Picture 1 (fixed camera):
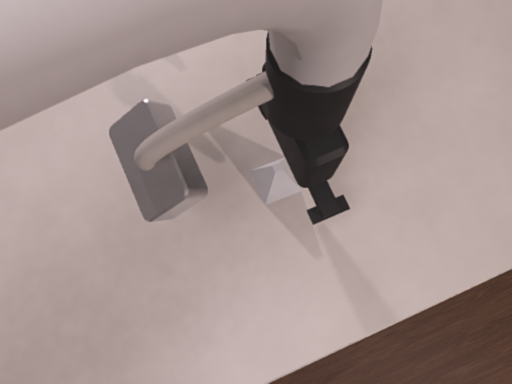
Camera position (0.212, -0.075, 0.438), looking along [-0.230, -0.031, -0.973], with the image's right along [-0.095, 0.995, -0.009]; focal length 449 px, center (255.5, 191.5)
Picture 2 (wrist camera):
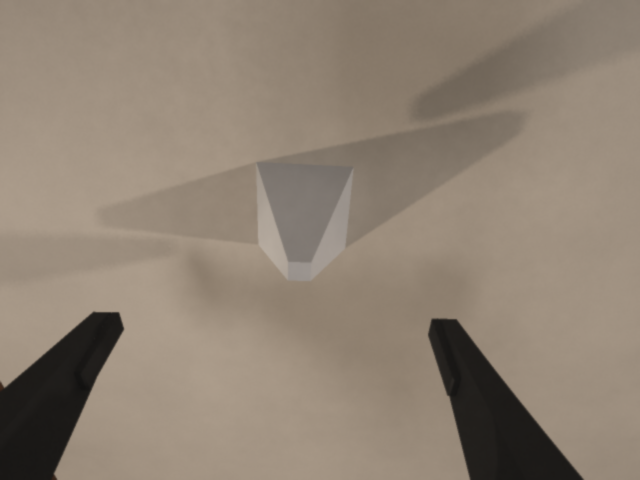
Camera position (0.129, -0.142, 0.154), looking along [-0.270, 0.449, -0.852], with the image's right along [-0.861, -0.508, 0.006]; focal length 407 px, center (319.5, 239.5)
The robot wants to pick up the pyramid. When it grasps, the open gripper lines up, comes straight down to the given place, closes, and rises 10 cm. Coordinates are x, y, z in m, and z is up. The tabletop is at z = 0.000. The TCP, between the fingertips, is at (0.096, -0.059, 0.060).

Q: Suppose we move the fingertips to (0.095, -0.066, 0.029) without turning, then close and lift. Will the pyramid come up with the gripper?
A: Yes

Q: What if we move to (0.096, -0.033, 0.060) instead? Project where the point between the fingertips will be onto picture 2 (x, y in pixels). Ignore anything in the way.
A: (241, 372)

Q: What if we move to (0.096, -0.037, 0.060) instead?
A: (247, 364)

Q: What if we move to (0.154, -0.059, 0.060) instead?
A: (85, 242)

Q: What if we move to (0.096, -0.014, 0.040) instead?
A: (229, 361)

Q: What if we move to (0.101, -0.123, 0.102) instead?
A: (422, 231)

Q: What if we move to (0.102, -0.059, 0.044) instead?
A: (265, 284)

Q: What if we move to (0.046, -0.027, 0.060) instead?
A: (354, 426)
